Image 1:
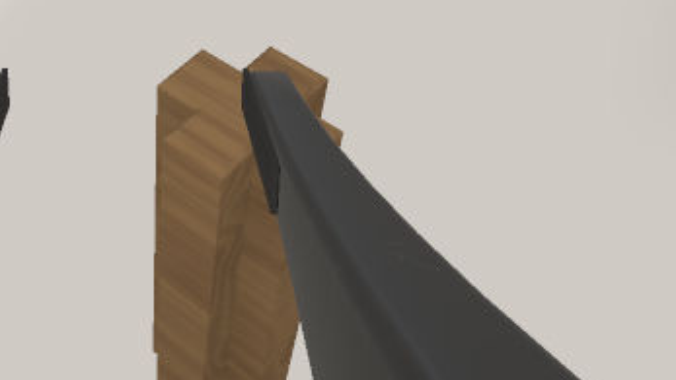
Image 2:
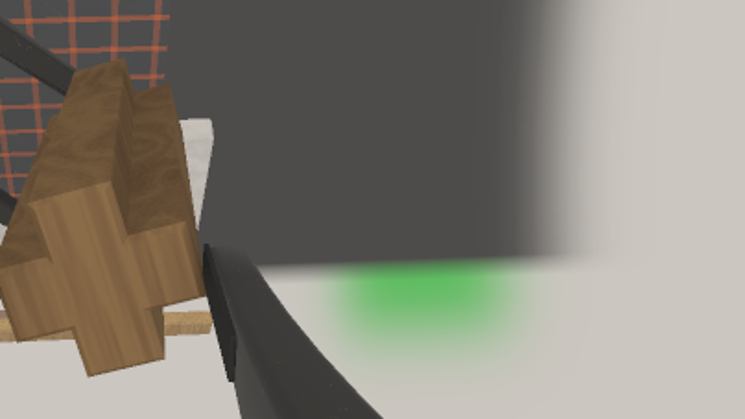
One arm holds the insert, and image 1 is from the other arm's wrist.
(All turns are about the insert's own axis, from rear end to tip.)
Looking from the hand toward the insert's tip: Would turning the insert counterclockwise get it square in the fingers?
No
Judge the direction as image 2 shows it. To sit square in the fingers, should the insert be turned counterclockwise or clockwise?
Clockwise
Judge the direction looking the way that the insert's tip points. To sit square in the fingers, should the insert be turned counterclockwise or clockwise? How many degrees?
16° clockwise
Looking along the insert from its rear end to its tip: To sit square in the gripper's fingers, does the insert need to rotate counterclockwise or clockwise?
Clockwise
